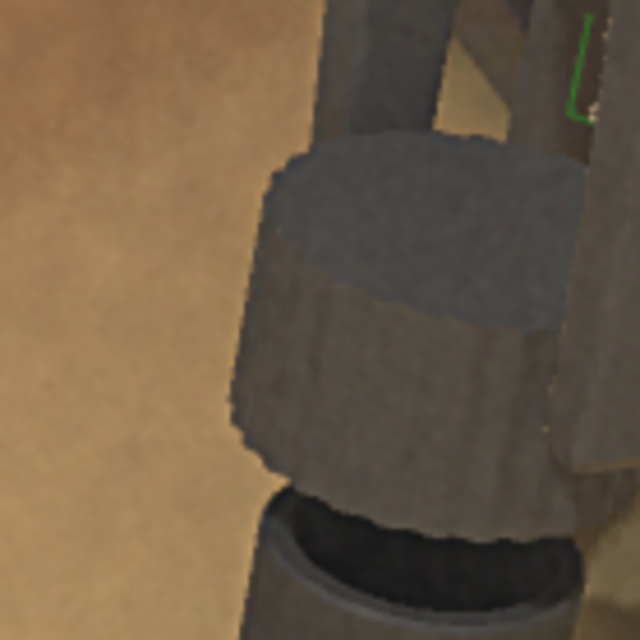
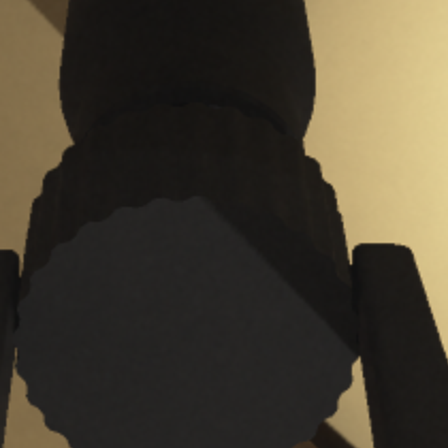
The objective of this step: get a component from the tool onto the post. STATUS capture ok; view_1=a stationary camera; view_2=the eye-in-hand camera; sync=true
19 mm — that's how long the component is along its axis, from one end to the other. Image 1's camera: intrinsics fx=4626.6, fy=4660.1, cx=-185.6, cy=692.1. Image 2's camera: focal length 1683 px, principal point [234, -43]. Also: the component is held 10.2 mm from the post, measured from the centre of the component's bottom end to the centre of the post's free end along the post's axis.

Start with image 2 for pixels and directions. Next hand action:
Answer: It's lined up and straight, so push it straight on.
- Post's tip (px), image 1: [424, 541]
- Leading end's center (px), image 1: [437, 432]
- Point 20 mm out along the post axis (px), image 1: [467, 329]
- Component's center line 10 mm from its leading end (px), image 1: [459, 325]
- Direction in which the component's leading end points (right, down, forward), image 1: [-0.11, 0.84, 0.53]
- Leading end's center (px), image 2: [185, 240]
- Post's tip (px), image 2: [189, 188]
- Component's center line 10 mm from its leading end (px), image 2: [186, 293]
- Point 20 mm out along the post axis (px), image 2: [191, 288]
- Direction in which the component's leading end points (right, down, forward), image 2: [-0.04, -0.40, 0.91]
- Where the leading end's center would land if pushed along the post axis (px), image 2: [185, 192]
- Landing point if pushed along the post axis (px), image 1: [416, 538]
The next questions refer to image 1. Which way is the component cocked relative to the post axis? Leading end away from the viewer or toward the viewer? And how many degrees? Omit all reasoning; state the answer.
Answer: 0°
